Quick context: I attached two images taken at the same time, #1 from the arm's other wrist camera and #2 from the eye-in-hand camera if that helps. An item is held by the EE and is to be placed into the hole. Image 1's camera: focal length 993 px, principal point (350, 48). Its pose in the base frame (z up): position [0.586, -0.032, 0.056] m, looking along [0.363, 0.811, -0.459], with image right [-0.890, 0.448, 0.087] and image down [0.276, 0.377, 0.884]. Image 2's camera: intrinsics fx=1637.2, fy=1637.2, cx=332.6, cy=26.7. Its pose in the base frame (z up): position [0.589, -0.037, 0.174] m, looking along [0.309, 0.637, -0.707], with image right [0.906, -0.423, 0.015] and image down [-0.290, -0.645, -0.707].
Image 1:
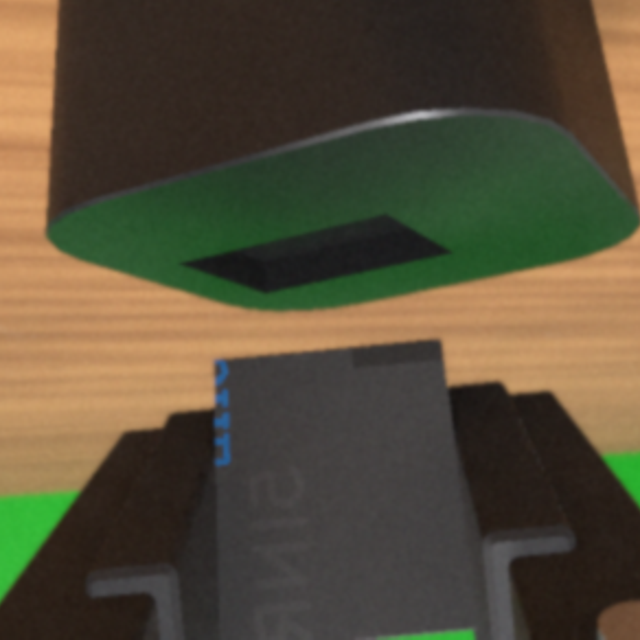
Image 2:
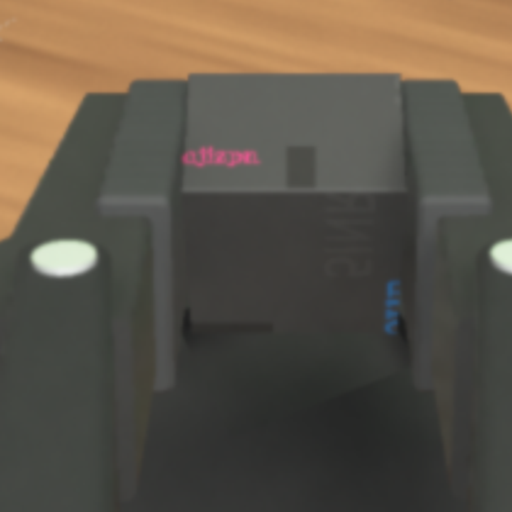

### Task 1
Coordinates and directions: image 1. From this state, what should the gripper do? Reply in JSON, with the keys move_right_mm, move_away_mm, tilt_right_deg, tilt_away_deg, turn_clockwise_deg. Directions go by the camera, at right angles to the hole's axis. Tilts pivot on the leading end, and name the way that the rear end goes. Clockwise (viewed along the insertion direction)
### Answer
{"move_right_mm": -0.5, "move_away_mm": -0.7, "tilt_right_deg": 0, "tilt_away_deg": 0, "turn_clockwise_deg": -24}
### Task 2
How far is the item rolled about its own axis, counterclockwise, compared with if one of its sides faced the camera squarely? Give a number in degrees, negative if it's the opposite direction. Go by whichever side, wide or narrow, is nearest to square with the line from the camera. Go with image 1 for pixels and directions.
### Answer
2.7
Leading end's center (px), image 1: (332, 363)
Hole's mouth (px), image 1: (319, 258)
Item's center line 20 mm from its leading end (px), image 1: (350, 604)
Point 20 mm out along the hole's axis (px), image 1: (335, 477)
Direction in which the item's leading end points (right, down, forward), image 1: [-0.08, -0.88, 0.46]
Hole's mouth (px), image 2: (298, 336)
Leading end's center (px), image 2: (294, 274)
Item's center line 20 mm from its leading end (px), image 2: (294, 146)
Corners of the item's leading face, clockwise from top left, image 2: (198, 218), (390, 218), (396, 333), (191, 334)
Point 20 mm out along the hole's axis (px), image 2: (298, 218)
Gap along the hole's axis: 10.0 mm
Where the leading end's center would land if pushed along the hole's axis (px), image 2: (294, 330)
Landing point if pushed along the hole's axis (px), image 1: (324, 259)
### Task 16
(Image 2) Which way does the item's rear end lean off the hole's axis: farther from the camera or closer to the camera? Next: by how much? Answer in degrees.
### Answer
Closer, 0.2°
